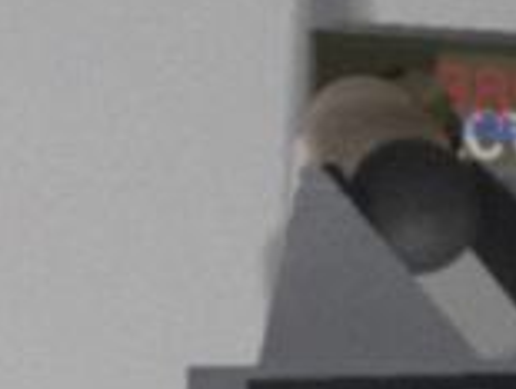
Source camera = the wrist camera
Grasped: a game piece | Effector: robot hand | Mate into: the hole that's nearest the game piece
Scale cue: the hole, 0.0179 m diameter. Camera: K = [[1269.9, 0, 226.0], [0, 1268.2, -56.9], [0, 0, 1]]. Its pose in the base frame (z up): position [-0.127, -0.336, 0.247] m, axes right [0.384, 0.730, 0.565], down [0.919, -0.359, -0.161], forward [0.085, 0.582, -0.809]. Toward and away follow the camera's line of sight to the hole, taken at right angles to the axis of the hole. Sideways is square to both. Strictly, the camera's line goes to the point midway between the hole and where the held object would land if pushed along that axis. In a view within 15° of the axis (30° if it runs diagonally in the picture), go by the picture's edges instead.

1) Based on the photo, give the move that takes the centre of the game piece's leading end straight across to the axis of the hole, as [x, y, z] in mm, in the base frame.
[1.2, 1.9, 4.1]

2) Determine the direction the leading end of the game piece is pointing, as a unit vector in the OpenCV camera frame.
[-0.05, -0.06, 1.00]

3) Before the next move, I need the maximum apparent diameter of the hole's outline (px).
123 px

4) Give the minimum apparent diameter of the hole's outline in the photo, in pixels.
112 px

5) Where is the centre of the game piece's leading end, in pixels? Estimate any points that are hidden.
(360, 134)

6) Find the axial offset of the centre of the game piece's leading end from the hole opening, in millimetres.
5.6 mm

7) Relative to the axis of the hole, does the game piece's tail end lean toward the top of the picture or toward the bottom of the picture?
Down

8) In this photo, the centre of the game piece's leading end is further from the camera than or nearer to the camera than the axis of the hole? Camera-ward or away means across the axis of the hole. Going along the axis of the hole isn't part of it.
Further

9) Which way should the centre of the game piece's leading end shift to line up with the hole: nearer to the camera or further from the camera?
Nearer

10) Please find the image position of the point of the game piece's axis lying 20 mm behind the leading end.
(384, 166)

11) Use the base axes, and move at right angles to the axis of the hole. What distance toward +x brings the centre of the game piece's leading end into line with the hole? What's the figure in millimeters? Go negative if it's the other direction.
1.2

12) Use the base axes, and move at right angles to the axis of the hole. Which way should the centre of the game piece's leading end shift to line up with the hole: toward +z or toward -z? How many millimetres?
+z, 4.1 mm

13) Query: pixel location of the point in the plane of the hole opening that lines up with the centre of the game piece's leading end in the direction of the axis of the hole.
(374, 128)

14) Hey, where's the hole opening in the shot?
(404, 128)

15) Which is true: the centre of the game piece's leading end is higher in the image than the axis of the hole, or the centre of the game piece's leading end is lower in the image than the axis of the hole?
Higher

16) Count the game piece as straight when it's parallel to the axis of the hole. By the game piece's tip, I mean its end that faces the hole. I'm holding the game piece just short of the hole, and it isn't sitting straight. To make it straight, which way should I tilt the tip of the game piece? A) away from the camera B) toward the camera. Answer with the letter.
B

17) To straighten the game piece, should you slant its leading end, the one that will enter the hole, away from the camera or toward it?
toward
